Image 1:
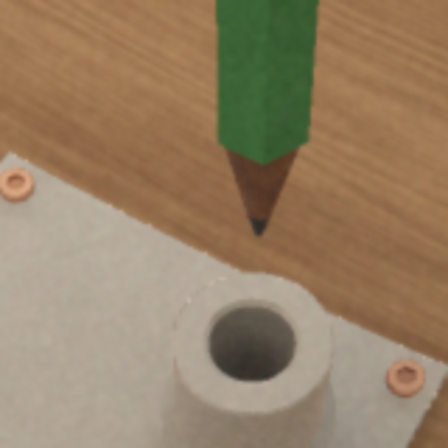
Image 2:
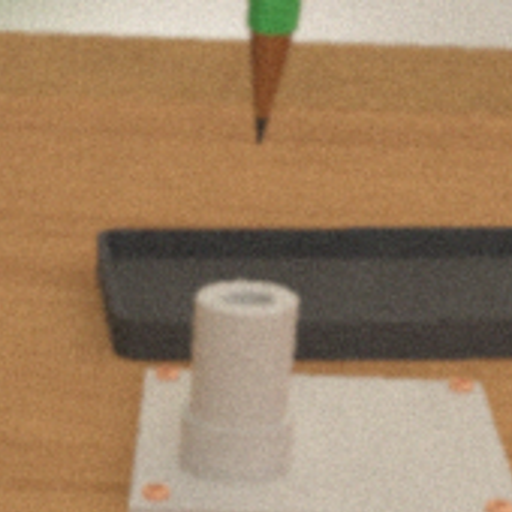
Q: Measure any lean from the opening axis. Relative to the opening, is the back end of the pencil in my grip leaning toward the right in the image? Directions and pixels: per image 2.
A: Yes

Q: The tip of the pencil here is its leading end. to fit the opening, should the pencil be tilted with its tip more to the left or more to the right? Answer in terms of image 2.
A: right

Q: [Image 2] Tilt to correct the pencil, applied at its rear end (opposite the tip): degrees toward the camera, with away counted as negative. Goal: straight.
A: -2.8°
